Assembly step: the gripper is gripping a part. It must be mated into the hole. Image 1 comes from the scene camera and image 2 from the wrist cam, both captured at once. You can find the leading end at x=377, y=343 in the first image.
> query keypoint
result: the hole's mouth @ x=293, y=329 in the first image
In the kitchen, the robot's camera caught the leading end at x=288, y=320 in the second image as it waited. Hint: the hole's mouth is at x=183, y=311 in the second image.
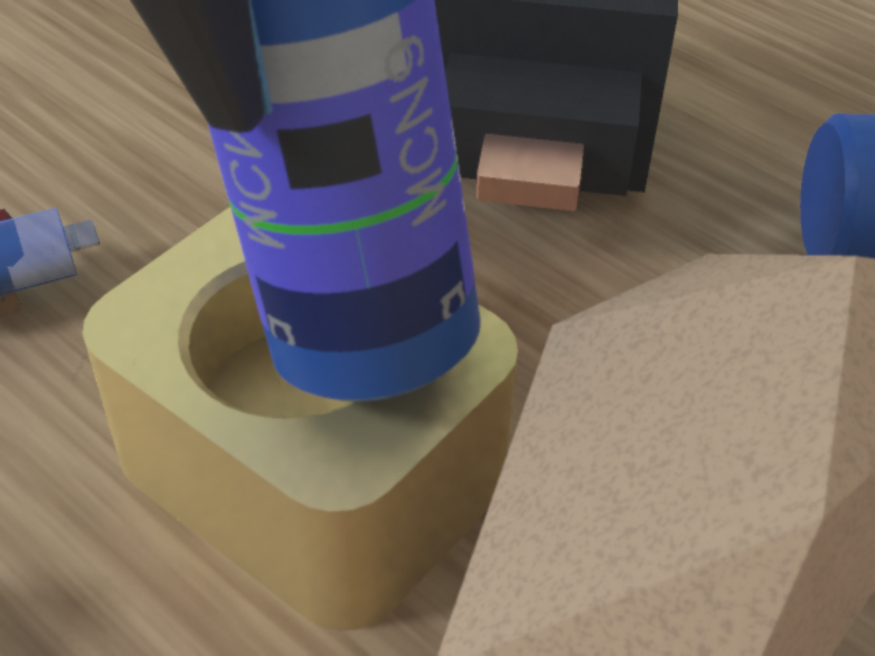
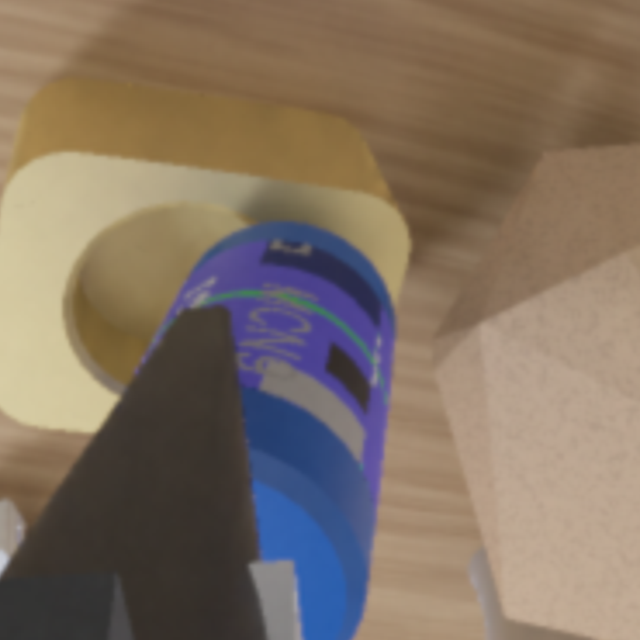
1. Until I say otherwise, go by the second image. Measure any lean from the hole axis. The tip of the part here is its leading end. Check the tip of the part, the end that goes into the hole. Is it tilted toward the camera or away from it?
Away from it

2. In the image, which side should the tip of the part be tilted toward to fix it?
Left

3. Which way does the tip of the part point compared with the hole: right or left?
Right

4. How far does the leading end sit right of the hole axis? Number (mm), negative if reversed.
16

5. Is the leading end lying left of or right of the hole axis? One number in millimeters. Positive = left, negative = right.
-16
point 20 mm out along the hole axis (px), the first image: x=284, y=239
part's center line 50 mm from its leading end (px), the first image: x=314, y=41
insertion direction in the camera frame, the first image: [-0.02, 0.68, 0.74]
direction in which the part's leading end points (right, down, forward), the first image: [0.14, 0.81, 0.57]
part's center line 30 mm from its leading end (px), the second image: x=260, y=409
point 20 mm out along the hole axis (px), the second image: x=189, y=380
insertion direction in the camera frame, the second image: [-0.10, -0.58, 0.81]
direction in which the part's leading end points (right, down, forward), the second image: [0.14, -0.48, 0.87]
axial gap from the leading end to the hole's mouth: 5 mm
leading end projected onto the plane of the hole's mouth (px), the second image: x=284, y=305
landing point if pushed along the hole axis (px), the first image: x=378, y=363
